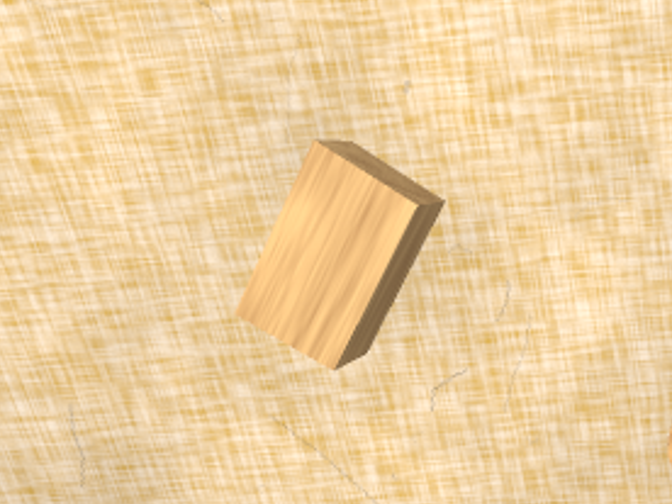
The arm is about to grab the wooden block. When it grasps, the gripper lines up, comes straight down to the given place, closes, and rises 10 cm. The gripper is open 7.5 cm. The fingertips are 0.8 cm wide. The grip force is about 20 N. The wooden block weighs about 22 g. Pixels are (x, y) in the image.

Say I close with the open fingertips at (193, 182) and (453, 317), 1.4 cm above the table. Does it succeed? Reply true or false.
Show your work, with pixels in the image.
Way in: clear.
The fingers overlap it by 0.9 cm from their tips.
Width at the pads: 2.9 cm
Once gripped, the pads press on it head-on.
Weight: about 22 g
Center of mass: (342, 256), 0.1 cm horizontally from the middle of where it's gripped
The pads can hold that.
Answer: true
